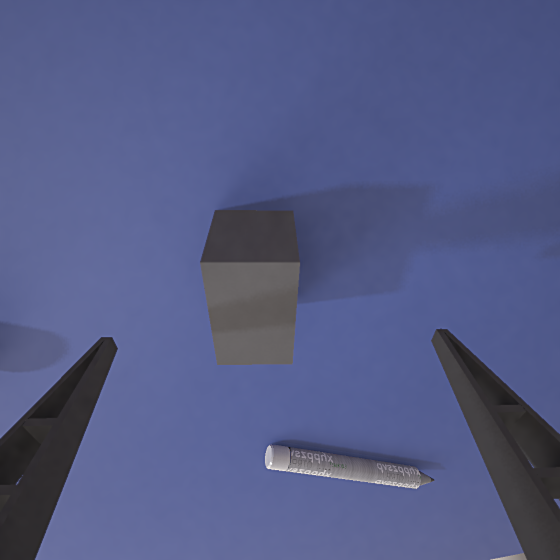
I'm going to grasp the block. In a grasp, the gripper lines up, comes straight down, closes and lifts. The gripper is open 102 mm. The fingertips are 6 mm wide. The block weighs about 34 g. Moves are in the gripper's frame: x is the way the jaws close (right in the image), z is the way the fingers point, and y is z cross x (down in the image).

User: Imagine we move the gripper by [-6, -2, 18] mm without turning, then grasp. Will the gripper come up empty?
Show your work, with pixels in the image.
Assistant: Open fingertips: [115, 301] and [398, 294]
Their height above the table: 16 mm
Way in: clear.
The fingers overlap it by 15 mm from their tips.
Width at the pads: 26 mm
Once gripped, the pads press on it head-on.
Weight: about 34 g
Center of mass: [254, 288], 4 mm horizontally from the middle of where it's gripped
The pads can hold that.
Answer: No

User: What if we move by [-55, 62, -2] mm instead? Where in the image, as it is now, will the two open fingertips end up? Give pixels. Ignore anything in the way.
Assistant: [32, 444] and [269, 437]

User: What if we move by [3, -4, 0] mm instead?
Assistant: [120, 333] and [446, 325]
